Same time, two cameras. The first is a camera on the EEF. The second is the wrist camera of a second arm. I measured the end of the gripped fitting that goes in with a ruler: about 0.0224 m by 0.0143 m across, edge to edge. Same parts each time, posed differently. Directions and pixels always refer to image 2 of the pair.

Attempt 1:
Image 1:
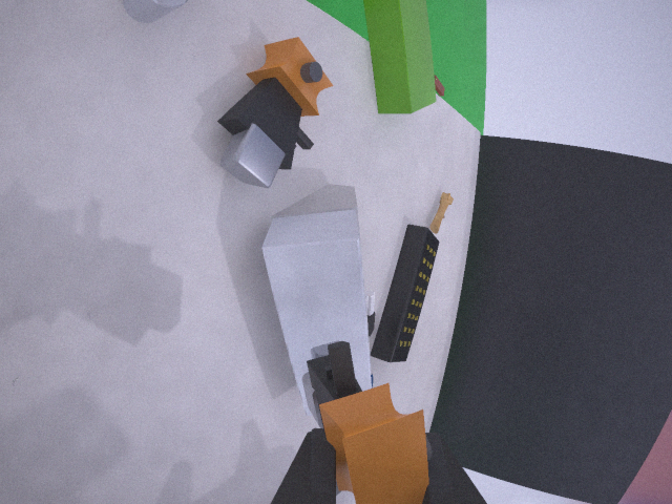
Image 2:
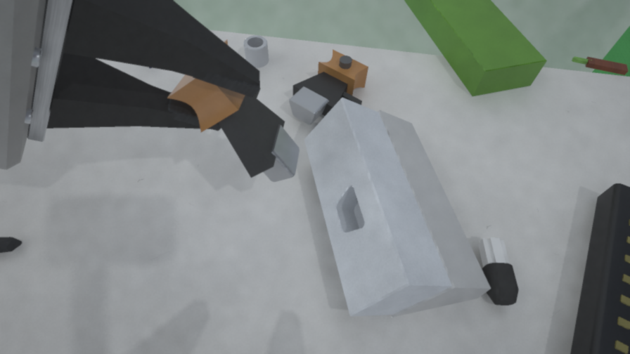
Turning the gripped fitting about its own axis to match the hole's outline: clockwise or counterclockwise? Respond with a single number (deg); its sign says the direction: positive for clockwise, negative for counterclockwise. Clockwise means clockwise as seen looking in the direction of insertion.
-1
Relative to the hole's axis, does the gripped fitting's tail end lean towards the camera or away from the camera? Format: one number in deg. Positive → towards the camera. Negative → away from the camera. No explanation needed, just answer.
2
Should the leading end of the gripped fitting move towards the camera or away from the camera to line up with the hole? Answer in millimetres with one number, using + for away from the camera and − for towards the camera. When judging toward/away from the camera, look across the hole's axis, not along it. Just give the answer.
-11.5
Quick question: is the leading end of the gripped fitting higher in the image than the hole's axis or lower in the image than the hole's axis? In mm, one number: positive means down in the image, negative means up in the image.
-15.2
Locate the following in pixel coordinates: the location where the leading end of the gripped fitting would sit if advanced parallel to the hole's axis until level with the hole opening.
(339, 179)

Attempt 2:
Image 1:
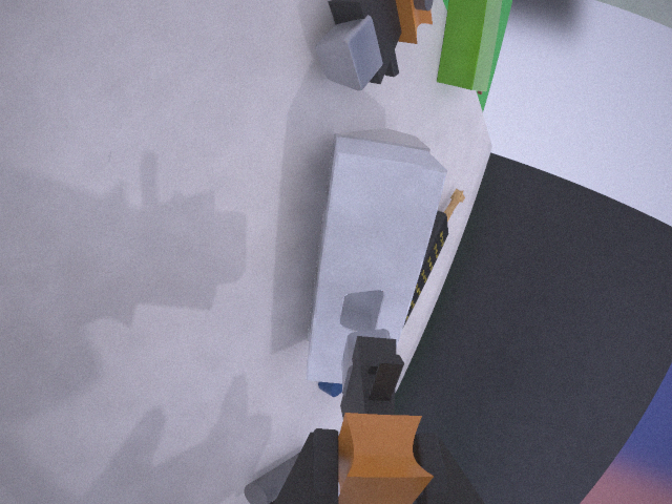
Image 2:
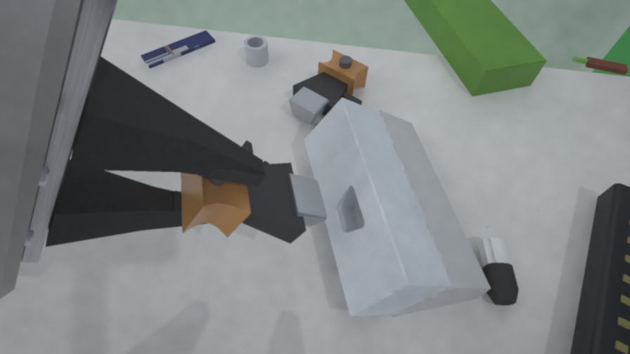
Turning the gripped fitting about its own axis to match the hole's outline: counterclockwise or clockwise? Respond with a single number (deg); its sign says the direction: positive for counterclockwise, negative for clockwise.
0
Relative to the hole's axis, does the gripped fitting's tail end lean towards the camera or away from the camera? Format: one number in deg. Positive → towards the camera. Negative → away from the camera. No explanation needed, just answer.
0
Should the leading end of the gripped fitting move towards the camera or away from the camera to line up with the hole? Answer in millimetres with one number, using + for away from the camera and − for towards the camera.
0.0
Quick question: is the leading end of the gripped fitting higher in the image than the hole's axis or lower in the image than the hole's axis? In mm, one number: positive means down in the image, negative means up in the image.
0.0
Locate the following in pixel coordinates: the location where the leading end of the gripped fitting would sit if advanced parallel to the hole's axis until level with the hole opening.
(348, 211)

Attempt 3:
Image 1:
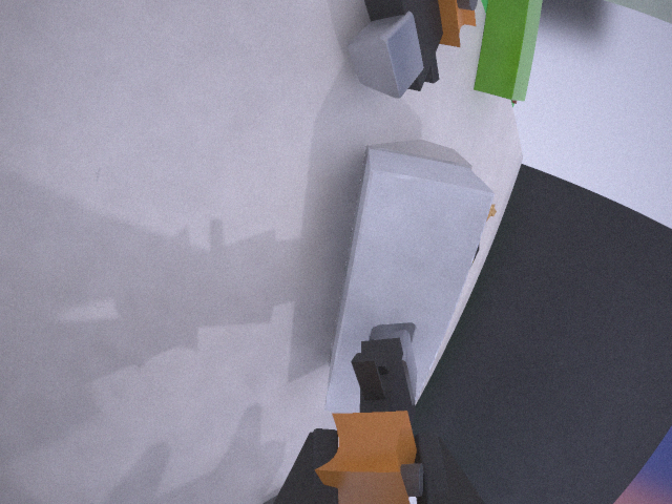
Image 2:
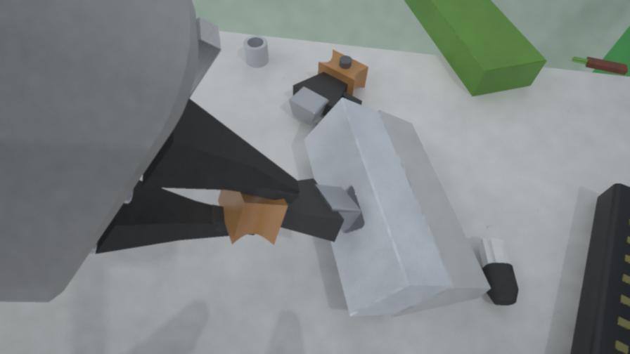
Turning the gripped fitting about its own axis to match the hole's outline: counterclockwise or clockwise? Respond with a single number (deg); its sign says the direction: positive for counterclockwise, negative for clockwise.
-24
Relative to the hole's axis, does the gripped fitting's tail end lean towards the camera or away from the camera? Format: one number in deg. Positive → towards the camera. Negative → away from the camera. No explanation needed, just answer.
-7
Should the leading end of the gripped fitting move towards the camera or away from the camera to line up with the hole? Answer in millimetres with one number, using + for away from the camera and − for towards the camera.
2.1
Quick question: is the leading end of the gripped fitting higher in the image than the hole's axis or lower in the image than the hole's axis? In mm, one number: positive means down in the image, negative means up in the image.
-0.8
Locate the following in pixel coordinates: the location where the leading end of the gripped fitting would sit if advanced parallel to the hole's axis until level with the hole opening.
(351, 210)

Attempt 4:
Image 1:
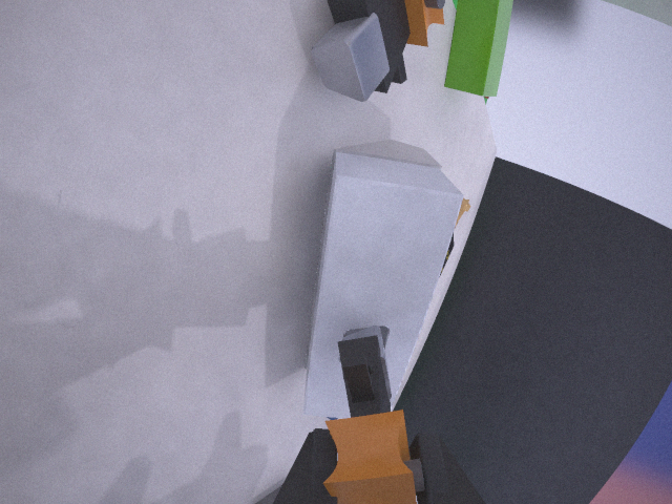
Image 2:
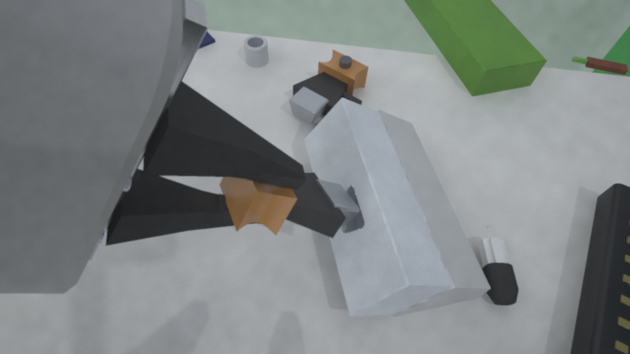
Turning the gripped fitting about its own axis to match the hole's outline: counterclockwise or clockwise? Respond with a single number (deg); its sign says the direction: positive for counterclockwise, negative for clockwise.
-20
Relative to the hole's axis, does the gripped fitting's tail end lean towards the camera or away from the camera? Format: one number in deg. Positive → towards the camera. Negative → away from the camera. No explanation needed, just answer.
0
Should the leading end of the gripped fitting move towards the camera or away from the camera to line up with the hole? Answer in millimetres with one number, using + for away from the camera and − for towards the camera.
-1.4
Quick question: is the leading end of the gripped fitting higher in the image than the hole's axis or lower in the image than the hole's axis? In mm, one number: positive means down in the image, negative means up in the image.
-1.8
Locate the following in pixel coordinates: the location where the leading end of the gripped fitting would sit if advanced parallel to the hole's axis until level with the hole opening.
(347, 207)
